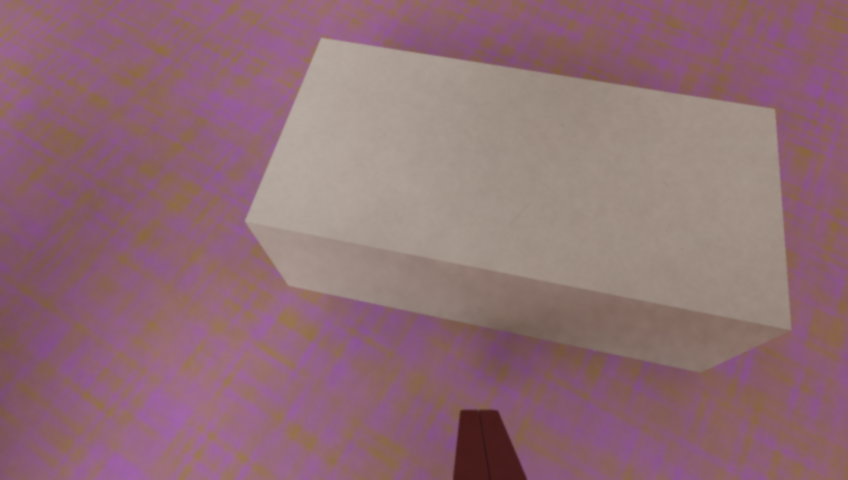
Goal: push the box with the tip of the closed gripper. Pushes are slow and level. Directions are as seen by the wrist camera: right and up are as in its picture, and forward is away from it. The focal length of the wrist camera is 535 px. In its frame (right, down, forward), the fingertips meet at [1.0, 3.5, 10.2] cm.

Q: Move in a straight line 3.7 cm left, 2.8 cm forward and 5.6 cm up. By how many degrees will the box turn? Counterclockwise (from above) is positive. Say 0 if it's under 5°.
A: -27
